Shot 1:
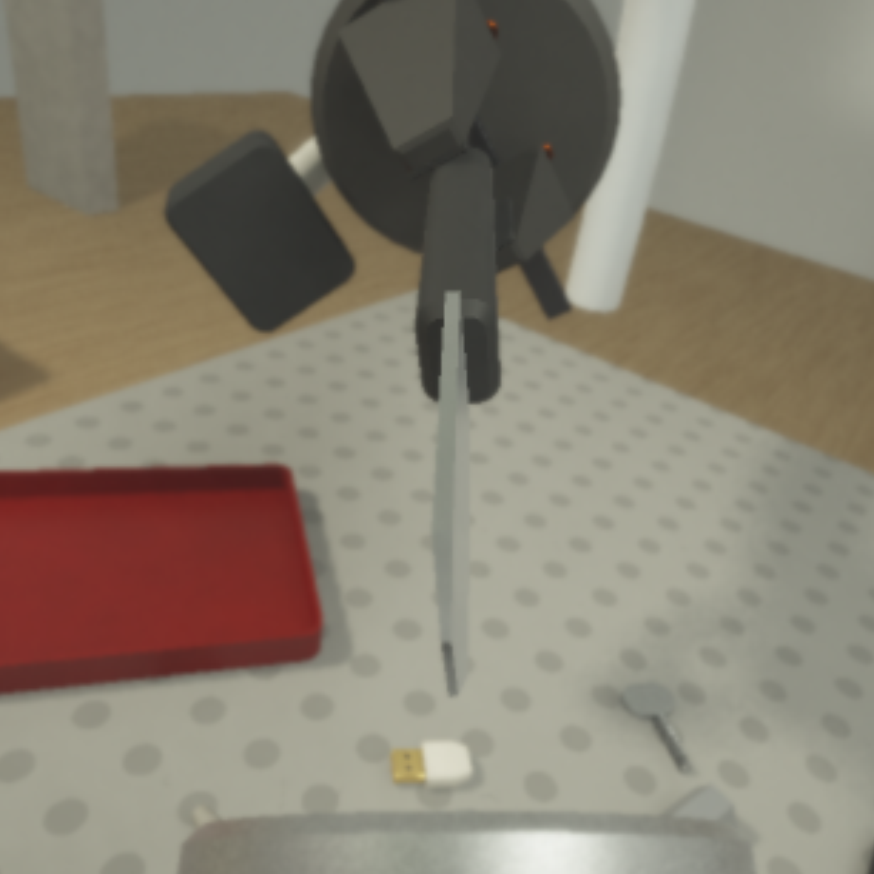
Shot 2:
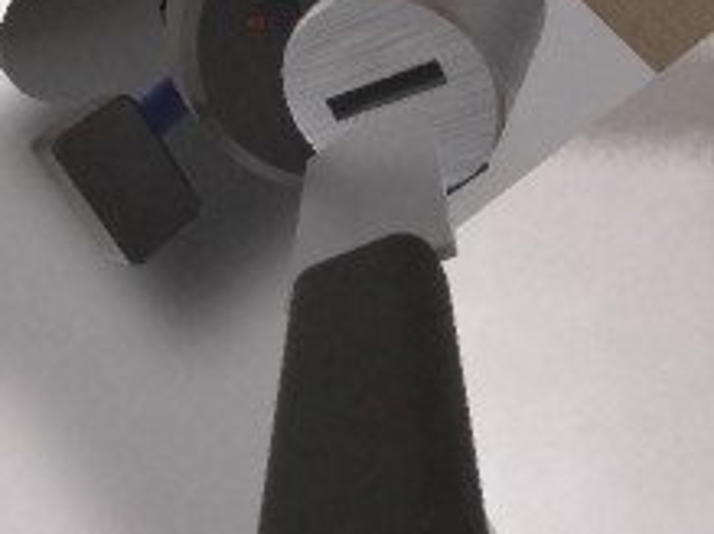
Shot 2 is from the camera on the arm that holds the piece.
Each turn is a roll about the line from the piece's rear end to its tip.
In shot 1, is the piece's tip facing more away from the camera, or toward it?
Toward

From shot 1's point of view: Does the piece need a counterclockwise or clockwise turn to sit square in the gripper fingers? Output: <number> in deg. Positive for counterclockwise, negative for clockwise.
24

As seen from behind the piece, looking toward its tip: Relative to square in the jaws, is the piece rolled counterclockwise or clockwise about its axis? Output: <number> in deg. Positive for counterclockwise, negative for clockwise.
24

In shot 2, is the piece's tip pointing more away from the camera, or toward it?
Away
